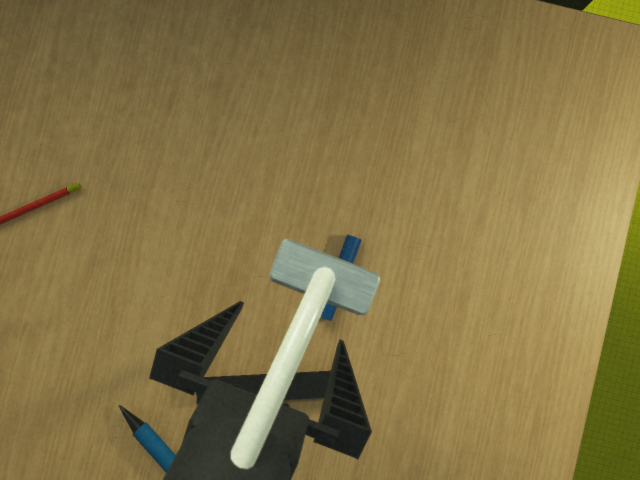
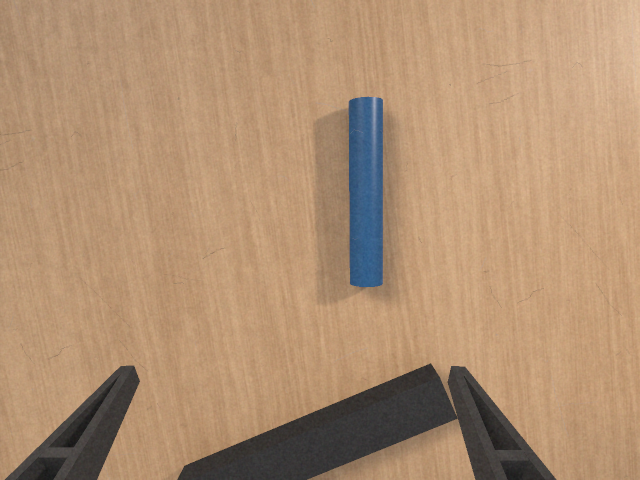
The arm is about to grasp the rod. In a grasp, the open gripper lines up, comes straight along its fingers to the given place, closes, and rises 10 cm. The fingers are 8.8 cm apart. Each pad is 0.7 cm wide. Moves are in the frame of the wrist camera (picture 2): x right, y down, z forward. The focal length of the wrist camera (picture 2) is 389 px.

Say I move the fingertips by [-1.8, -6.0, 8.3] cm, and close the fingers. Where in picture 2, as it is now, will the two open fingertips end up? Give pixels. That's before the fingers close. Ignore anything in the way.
[179, 195] and [356, 194]

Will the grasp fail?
Yes
